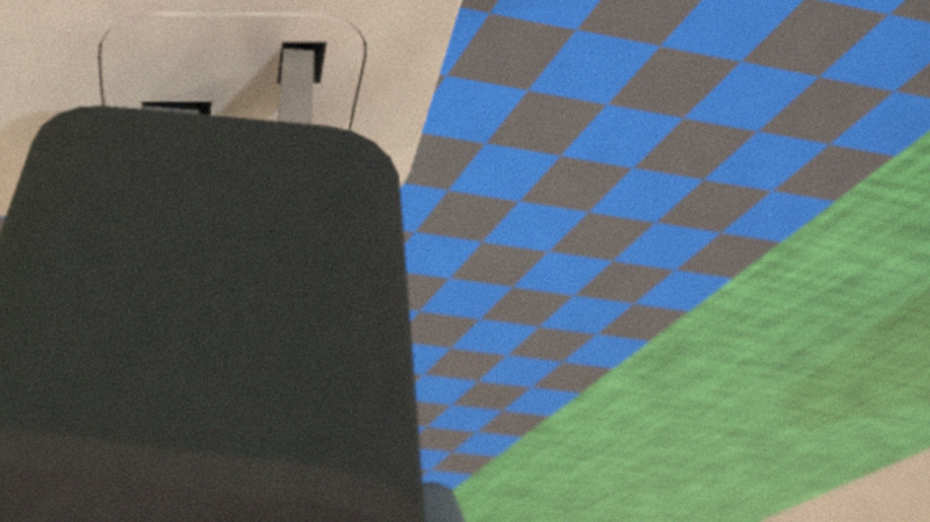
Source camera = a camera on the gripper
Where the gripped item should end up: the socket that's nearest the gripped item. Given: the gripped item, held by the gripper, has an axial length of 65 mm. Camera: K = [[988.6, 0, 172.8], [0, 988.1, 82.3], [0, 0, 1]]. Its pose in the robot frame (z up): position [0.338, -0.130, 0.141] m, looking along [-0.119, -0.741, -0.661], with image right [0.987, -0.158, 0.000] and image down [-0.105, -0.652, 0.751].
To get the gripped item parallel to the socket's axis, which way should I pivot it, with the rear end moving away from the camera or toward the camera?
Away
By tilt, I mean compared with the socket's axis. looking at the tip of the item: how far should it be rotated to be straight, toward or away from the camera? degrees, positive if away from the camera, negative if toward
-10°
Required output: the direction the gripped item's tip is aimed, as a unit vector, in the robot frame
[0.10, -0.19, -0.98]
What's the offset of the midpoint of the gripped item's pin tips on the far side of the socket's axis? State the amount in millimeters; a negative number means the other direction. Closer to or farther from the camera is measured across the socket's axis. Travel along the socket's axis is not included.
-1
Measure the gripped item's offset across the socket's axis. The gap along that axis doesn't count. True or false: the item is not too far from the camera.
True
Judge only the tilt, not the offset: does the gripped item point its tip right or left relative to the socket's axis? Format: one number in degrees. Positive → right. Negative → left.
6
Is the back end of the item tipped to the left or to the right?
left
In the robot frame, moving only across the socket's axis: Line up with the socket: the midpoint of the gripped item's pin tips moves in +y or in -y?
-y
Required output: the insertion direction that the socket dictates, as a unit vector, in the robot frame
[0.00, 0.00, -1.00]
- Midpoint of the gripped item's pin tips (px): (223, 121)
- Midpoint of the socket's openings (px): (228, 114)
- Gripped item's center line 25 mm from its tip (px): (205, 253)
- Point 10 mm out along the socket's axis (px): (231, 170)
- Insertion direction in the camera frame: [0.00, -0.75, 0.66]
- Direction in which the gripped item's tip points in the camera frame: [0.12, -0.62, 0.77]
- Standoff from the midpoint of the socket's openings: 2 mm
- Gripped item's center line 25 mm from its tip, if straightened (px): (229, 275)
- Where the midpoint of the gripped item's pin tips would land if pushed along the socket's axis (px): (222, 111)
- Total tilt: 12°
